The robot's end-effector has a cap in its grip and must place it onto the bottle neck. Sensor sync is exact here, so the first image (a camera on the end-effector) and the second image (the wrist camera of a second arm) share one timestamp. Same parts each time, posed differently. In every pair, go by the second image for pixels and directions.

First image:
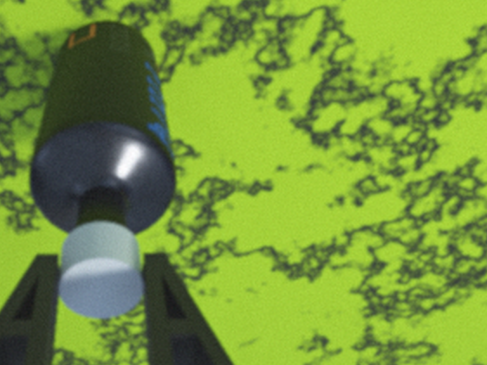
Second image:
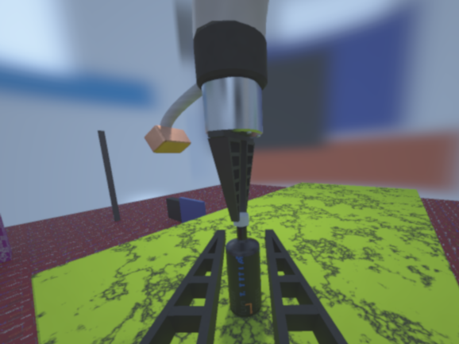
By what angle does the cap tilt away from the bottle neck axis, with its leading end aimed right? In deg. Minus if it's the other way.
-0.6

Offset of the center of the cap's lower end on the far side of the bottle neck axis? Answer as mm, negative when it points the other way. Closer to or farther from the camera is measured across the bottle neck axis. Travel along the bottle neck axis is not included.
0

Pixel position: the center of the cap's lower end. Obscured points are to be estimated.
(241, 224)

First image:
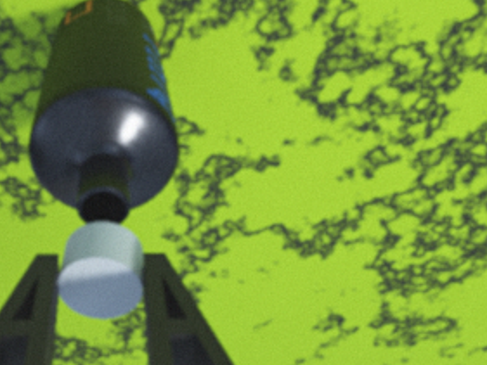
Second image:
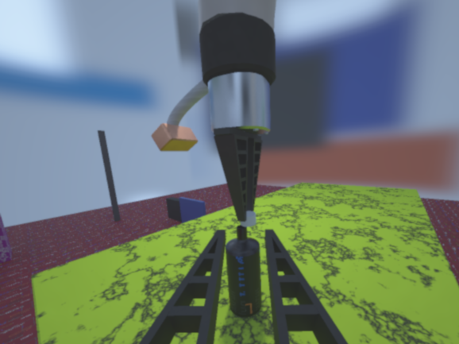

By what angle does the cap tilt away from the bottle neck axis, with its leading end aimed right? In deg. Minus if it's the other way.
2.6

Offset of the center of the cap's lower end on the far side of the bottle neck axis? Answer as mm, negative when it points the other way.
-4

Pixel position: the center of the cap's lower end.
(248, 223)

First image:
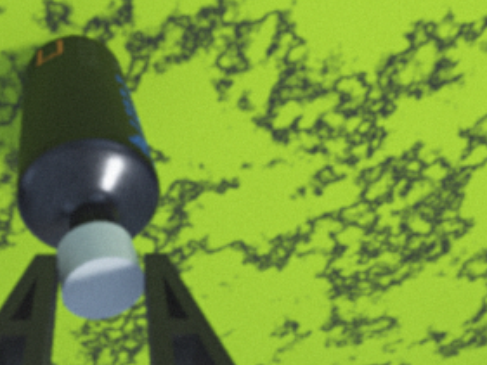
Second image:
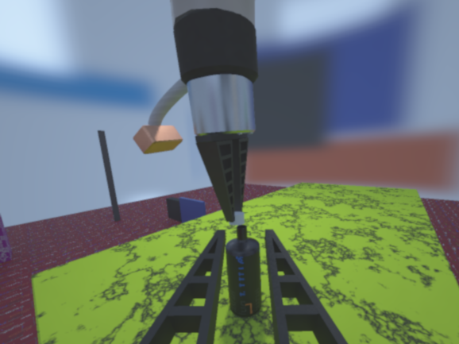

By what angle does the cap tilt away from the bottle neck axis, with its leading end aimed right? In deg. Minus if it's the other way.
-1.9

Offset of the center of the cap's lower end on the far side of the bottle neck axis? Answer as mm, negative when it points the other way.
1

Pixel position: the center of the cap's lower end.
(236, 223)

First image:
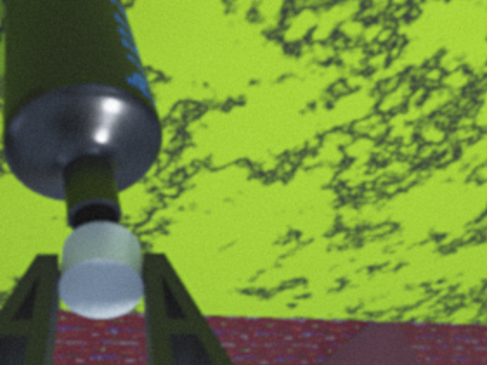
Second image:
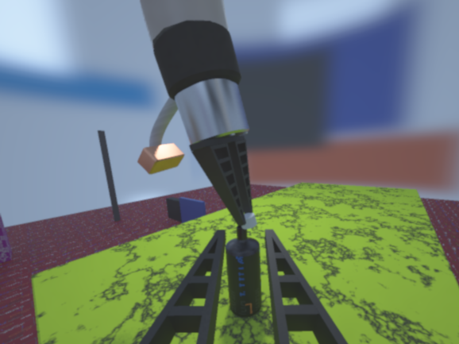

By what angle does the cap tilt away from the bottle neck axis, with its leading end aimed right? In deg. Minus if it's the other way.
13.3

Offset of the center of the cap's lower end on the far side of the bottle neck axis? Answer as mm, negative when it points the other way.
-3

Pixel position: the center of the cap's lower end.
(249, 225)
